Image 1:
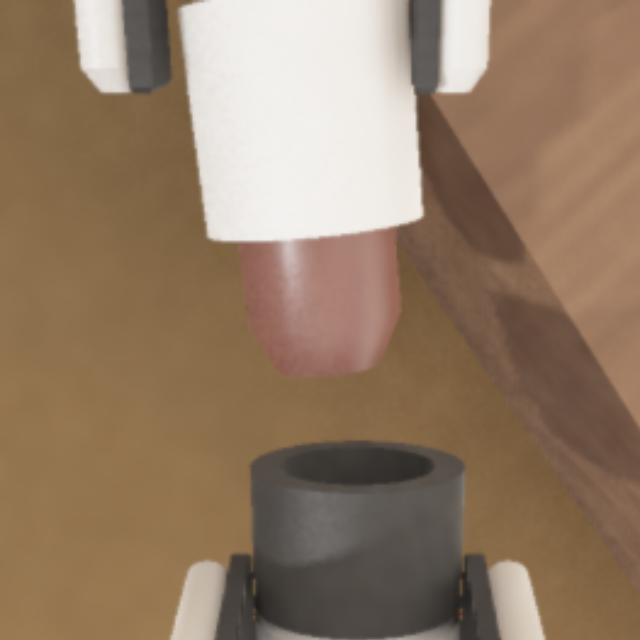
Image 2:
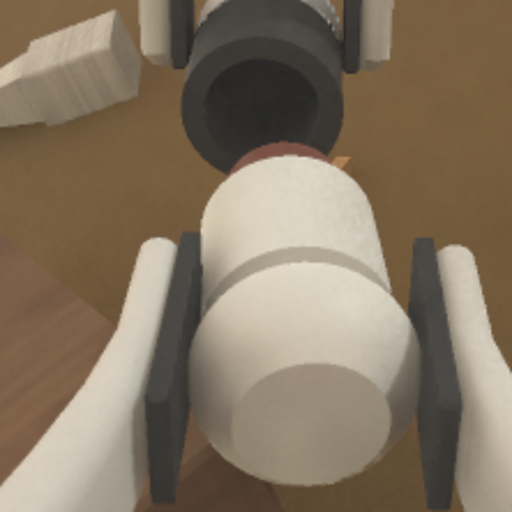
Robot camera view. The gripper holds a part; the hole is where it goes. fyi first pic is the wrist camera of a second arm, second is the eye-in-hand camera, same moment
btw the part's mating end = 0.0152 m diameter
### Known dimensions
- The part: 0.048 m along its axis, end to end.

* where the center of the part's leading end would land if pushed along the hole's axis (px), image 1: (330, 454)
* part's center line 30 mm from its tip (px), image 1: (296, 37)
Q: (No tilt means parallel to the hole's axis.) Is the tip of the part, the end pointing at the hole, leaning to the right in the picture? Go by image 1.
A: Yes
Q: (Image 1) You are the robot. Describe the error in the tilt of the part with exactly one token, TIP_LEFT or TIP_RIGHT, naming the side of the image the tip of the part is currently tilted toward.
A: TIP_RIGHT
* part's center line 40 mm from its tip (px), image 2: (304, 370)
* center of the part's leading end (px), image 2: (281, 178)
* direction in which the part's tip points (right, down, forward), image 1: [0.09, 0.91, 0.40]
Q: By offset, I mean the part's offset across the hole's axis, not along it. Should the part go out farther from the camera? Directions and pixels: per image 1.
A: No
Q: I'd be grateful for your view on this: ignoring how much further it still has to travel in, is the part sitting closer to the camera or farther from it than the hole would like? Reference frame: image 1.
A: farther
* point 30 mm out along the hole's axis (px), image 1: (357, 143)
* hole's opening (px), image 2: (262, 113)
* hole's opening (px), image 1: (357, 465)
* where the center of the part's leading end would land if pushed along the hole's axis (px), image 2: (283, 143)
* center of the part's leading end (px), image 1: (329, 365)
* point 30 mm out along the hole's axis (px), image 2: (249, 240)
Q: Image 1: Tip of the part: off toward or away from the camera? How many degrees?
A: Away, 3°
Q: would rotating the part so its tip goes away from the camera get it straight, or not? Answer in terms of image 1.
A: no
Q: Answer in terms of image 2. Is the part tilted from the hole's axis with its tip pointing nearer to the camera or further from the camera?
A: further
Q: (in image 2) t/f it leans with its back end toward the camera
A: true
